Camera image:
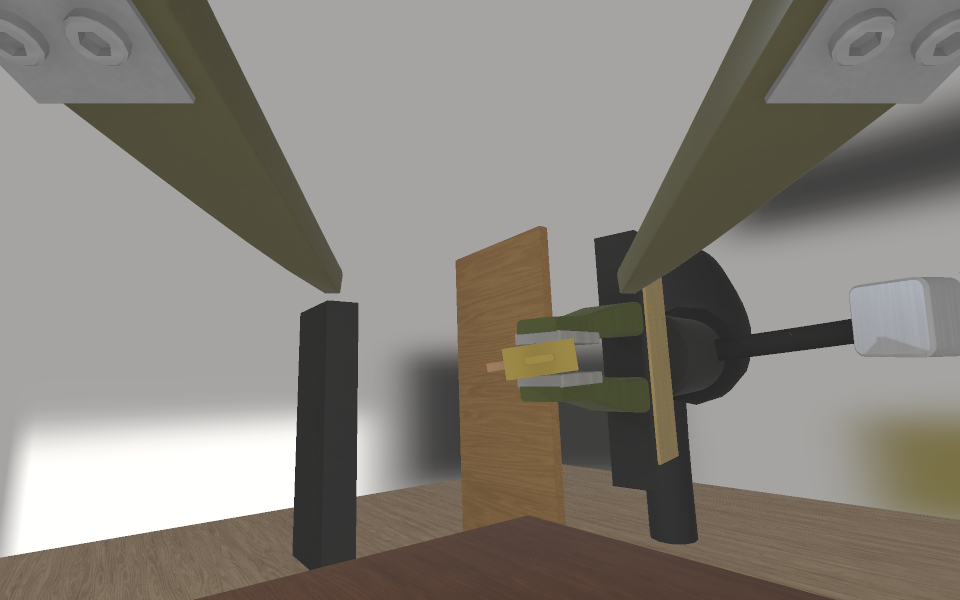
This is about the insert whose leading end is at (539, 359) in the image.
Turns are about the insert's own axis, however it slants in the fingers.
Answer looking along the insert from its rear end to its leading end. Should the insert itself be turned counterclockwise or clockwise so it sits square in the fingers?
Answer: Counterclockwise
